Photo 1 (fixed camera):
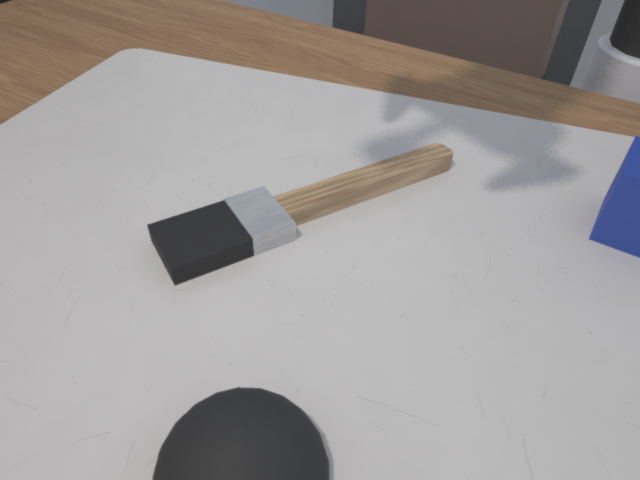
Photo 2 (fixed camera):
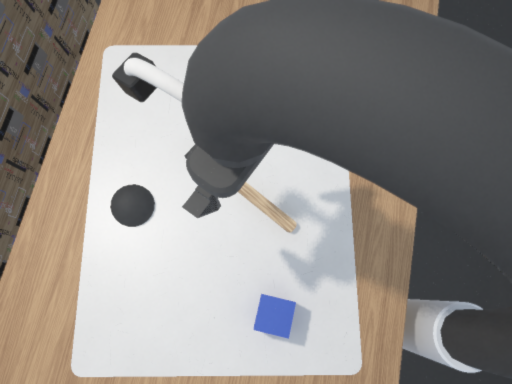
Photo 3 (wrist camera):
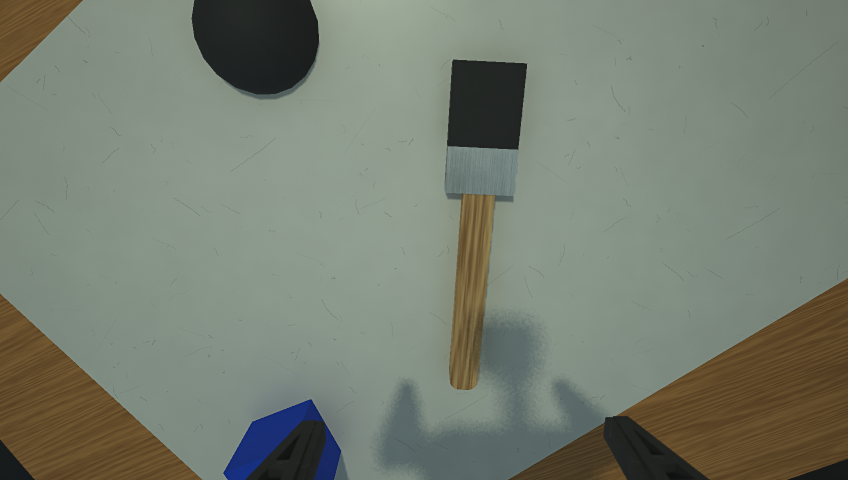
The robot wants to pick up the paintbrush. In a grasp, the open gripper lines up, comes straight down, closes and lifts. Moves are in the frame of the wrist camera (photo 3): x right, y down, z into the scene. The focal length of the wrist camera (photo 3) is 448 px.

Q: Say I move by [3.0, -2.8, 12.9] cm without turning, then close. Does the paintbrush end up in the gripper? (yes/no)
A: no

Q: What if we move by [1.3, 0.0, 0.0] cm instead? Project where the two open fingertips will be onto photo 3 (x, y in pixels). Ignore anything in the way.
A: [370, 430] and [648, 426]

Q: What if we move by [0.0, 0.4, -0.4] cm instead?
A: [322, 451] and [609, 447]

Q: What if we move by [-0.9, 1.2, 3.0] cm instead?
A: [319, 427] and [547, 424]

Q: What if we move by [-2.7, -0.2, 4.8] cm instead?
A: [284, 375] and [489, 372]

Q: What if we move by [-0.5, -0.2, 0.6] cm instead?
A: [313, 414] and [578, 411]

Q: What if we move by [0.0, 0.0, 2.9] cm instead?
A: [343, 396] and [571, 393]
